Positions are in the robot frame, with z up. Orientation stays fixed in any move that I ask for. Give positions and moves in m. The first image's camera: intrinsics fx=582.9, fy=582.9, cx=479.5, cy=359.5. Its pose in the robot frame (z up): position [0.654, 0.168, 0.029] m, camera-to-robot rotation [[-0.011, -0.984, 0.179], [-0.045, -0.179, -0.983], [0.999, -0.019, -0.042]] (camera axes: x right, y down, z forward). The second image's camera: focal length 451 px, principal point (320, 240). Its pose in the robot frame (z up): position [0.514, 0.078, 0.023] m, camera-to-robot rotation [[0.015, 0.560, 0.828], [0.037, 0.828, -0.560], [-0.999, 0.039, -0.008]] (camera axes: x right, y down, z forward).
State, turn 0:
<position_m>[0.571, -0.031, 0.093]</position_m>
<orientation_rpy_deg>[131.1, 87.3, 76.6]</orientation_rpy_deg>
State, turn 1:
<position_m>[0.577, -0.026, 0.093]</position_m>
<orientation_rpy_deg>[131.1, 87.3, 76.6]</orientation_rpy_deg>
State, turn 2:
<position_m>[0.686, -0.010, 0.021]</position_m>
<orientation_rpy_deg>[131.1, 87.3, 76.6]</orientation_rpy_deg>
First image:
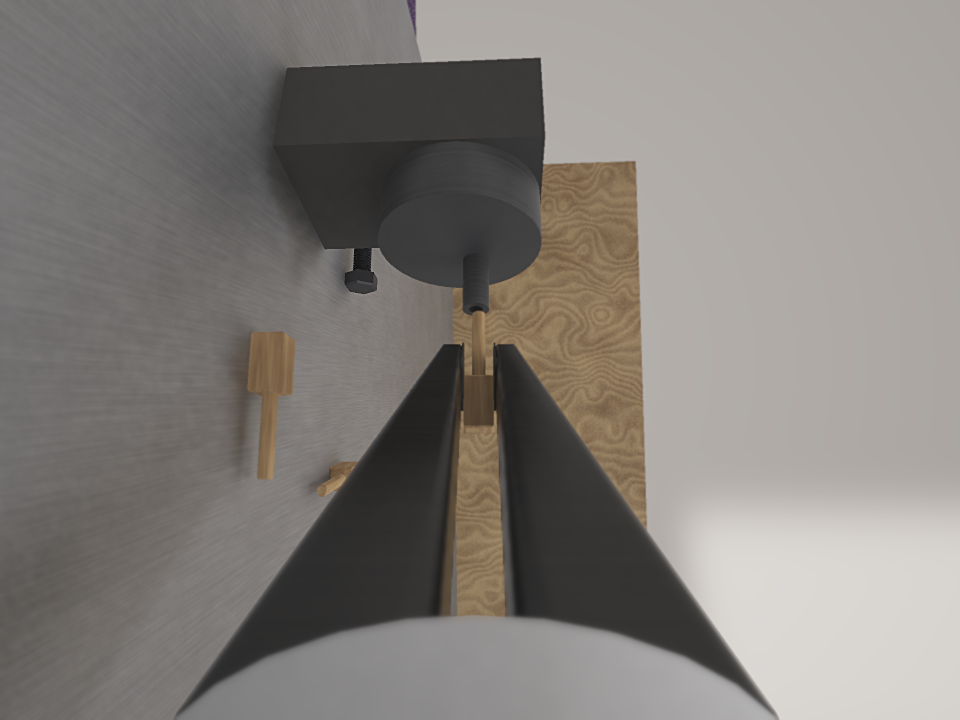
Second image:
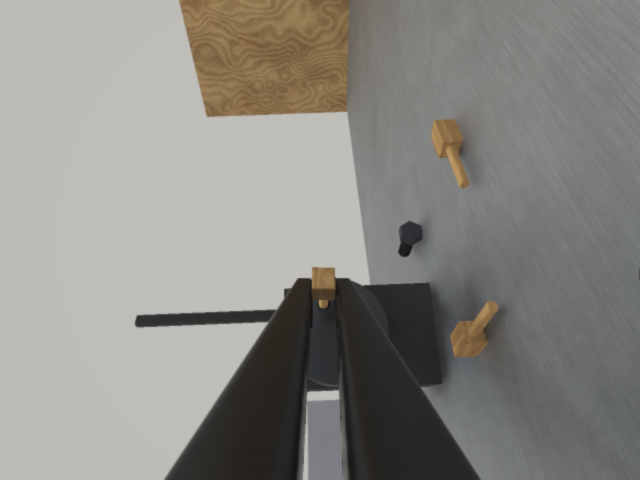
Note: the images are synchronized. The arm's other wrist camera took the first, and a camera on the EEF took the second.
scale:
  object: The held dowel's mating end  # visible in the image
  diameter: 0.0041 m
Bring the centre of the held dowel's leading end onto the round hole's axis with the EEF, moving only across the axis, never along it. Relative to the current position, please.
[0.000, 0.000, -0.001]
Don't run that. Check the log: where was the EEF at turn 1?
[0.577, -0.026, 0.093]
